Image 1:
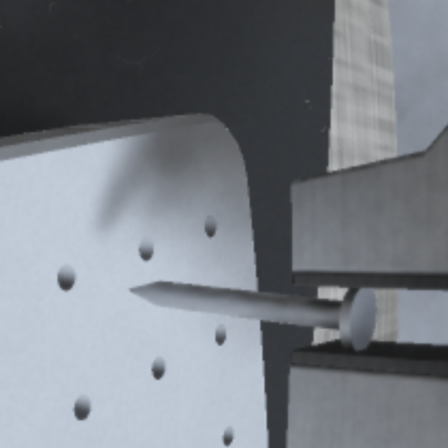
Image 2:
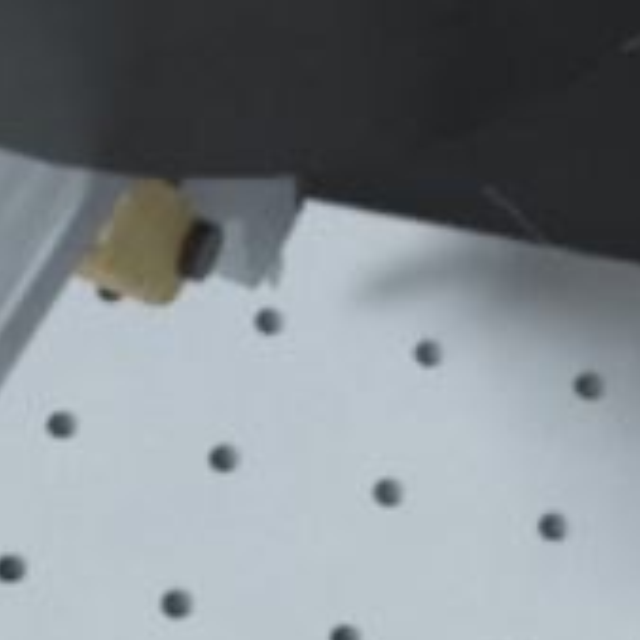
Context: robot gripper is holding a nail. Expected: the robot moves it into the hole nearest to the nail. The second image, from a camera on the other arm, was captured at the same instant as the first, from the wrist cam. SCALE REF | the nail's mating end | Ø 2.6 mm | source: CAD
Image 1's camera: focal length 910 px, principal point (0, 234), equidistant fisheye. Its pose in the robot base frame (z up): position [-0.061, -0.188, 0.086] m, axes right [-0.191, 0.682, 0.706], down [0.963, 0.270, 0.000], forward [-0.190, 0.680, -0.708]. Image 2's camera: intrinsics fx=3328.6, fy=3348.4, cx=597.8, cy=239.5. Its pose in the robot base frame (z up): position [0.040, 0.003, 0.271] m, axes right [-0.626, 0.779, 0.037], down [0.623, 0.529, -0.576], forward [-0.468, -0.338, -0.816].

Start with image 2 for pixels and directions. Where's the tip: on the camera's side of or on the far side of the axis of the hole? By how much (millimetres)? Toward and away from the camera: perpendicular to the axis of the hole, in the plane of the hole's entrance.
Camera's side, 1.6 mm
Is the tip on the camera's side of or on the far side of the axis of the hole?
Camera's side
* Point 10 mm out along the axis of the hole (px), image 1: (143, 280)
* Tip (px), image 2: (274, 288)
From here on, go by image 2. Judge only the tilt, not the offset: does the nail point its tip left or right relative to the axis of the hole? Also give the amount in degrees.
Unclear from this view: probably between 11 degrees left and 17 degrees right. I'd look again from closer, or from another side.
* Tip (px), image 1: (130, 290)
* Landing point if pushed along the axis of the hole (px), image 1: (74, 287)
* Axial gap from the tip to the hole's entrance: 7.4 mm
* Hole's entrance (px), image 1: (66, 277)
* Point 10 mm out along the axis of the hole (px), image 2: (265, 256)
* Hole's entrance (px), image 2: (270, 321)
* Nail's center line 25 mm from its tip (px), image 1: (353, 316)
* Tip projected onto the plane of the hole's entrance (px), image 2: (277, 335)
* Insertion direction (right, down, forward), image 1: [-0.71, 0.00, 0.71]
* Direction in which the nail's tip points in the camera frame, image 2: [0.03, 0.55, 0.84]
